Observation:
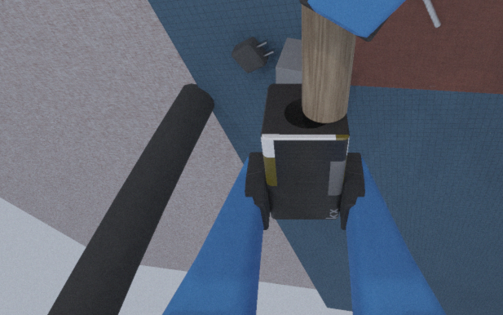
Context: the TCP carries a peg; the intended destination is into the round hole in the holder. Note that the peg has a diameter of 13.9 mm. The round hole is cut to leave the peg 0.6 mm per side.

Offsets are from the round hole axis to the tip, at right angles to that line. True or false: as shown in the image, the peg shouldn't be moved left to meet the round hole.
False

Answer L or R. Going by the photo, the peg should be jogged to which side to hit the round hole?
L

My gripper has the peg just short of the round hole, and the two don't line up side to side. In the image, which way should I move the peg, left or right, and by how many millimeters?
Left, 5.0 mm

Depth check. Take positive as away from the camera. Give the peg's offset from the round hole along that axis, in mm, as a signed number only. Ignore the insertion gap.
+0.9

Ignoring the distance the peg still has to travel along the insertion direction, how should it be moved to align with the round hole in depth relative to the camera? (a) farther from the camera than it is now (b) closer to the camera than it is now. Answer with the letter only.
b

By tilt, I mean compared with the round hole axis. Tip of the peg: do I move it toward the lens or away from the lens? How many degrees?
Toward the lens, 2°

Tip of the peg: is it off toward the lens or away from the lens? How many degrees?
Away from the lens, 2°
